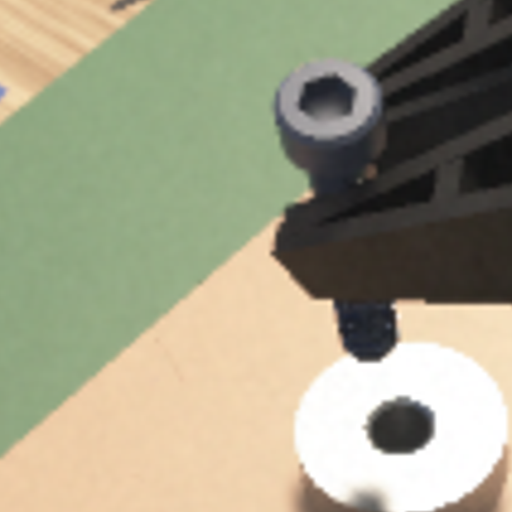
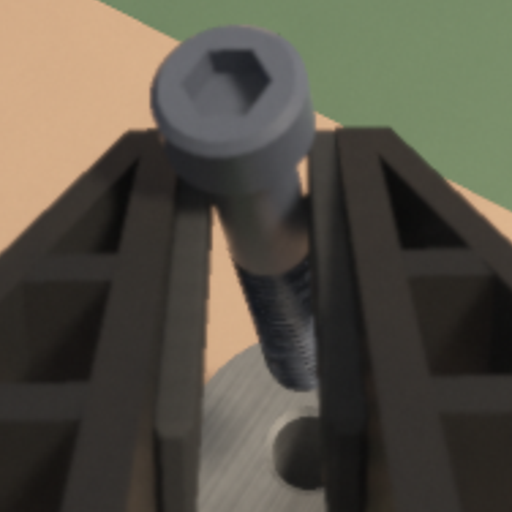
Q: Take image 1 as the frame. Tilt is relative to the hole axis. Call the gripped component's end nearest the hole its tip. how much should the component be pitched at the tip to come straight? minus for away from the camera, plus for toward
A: +5°
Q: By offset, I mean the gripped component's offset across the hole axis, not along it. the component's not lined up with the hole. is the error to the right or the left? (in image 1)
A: to the left
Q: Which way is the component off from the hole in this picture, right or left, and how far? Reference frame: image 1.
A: Left, 1.4 mm
